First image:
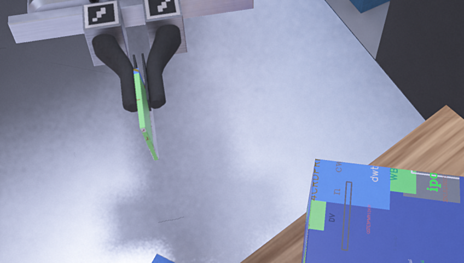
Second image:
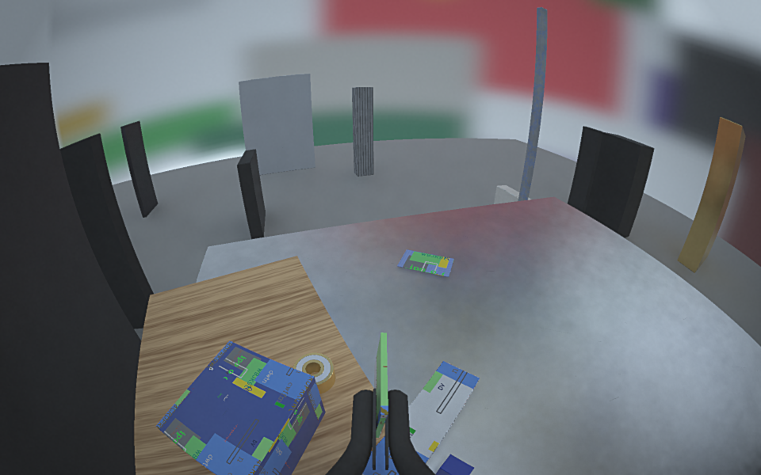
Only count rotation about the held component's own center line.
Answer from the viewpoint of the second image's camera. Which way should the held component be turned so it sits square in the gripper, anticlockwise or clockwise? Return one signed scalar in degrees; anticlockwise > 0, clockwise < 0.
6
